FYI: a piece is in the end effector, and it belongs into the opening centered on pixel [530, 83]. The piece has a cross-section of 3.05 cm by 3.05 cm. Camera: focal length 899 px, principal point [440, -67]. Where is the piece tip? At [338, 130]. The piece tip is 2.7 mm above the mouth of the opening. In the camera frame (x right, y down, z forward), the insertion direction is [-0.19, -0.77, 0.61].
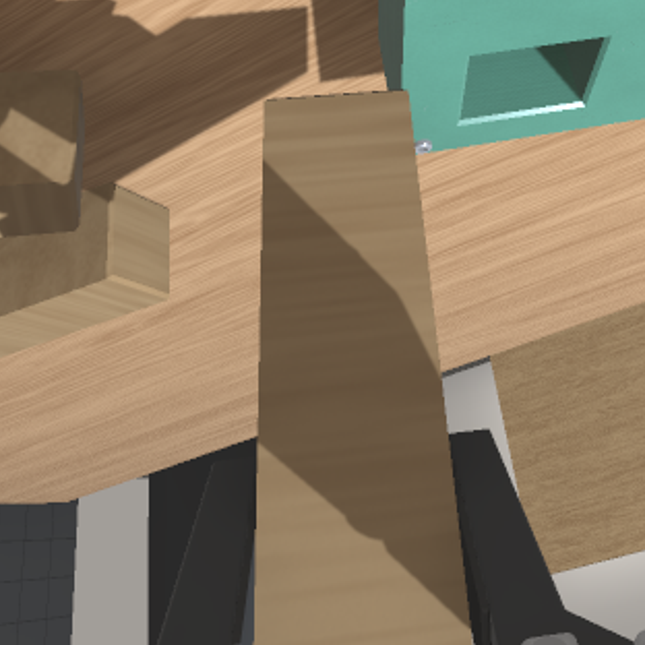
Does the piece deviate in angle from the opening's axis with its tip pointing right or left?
right
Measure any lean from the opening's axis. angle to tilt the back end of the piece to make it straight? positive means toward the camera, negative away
-7°
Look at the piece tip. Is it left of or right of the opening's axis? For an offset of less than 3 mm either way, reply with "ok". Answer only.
left
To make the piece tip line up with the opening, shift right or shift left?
right
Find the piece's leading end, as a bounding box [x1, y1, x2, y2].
[270, 89, 402, 167]
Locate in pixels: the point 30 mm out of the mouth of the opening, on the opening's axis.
[565, 207]
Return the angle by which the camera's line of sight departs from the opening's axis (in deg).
63 degrees
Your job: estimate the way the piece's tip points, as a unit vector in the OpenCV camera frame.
[-0.12, -0.71, 0.69]
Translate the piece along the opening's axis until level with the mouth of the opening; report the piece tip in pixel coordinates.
[337, 119]
